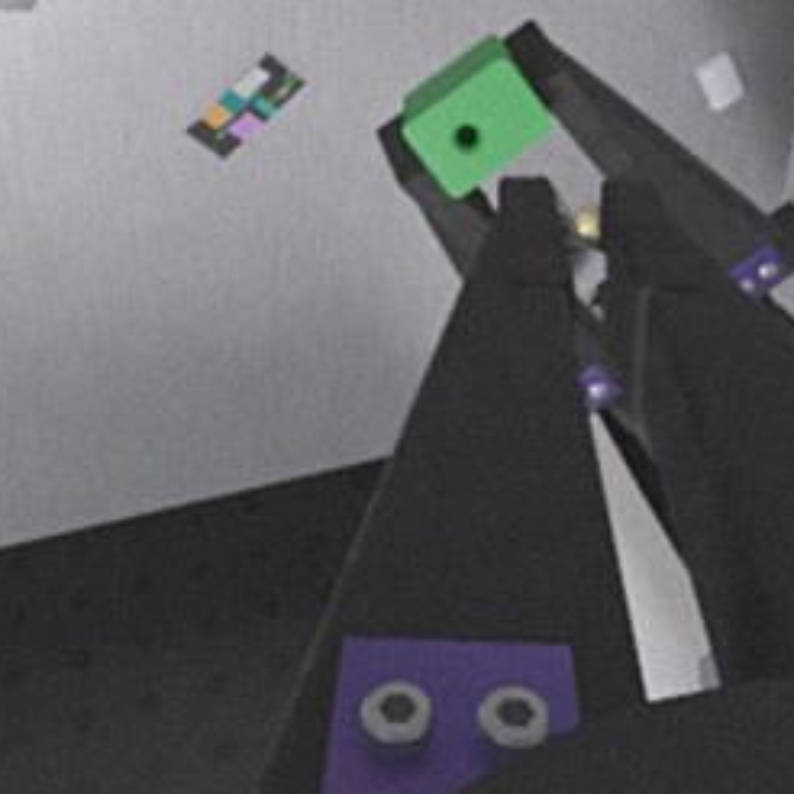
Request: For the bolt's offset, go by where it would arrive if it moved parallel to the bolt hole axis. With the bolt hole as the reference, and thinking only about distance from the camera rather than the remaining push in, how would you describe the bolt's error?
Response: Further from the camera than the target
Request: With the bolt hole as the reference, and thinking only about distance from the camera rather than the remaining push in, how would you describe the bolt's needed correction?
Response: Closer to the camera
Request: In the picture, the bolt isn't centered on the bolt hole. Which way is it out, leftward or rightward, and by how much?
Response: Rightward, 12 mm
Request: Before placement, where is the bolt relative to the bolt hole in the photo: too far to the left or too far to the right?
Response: It's too far to the right.
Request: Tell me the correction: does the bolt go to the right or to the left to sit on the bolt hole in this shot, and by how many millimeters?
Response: To the left, 12 millimeters
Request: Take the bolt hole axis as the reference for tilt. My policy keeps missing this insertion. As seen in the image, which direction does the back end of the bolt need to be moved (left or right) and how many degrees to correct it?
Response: Left, 4 degrees
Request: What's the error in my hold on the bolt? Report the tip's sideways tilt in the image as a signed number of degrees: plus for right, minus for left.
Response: -4°
